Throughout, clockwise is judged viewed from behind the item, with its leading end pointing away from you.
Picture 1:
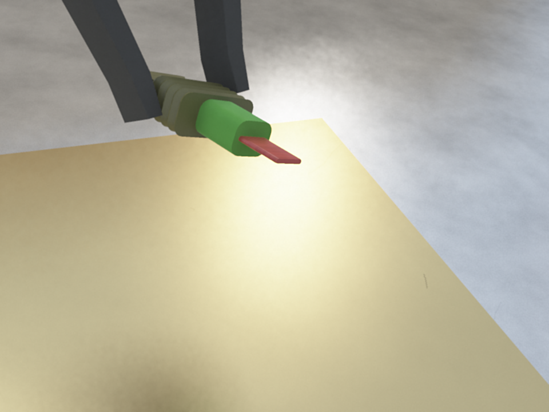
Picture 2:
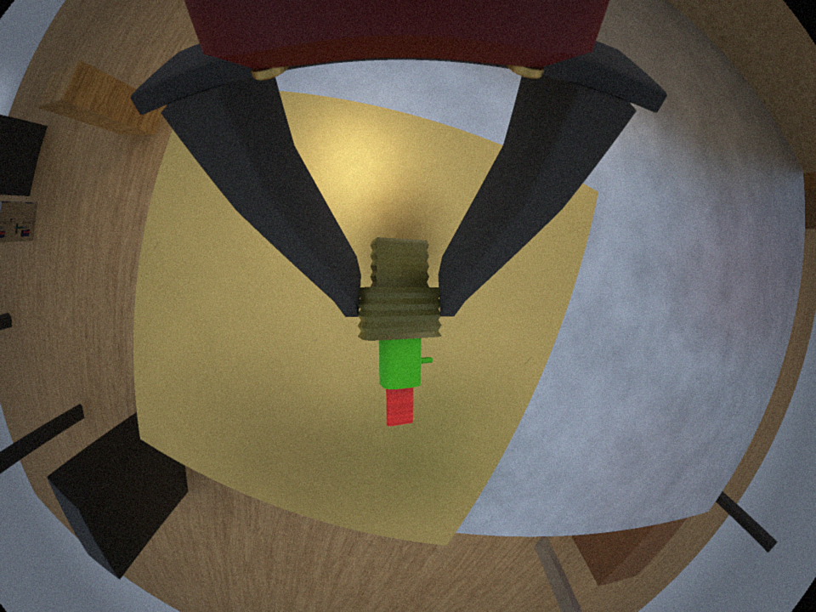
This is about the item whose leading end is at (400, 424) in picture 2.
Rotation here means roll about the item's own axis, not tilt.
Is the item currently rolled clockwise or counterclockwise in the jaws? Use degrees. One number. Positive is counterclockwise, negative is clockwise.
19.9

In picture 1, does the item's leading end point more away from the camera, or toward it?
Toward

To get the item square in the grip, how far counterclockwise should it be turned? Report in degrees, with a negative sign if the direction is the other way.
-19.9

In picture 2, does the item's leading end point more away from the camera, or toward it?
Away
